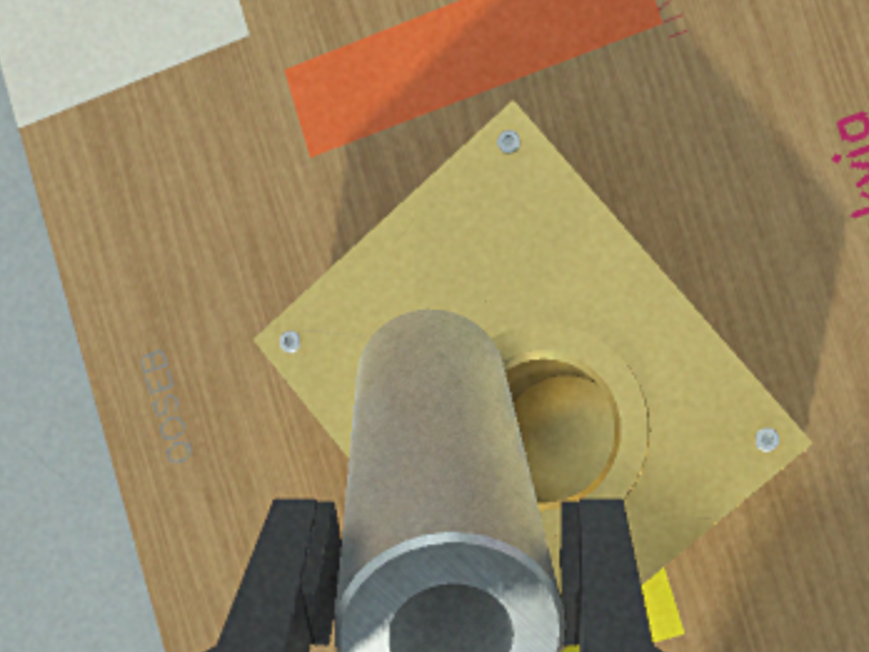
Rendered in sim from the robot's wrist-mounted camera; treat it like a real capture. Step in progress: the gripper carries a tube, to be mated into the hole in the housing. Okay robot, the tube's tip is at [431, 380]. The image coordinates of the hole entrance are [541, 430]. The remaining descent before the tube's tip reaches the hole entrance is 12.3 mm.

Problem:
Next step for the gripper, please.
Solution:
Tilt the tube's back end 15.6° left and 27.1° up in the image, pivoting on its tip. Move the tube 16.7 mm right and 7.8 mm down in the image. Then slide it straight in.
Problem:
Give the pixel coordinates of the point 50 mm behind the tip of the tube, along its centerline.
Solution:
[442, 518]
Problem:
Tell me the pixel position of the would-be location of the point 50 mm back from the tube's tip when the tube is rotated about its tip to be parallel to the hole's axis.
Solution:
[321, 335]
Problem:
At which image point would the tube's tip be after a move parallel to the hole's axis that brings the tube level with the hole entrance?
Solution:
[449, 387]
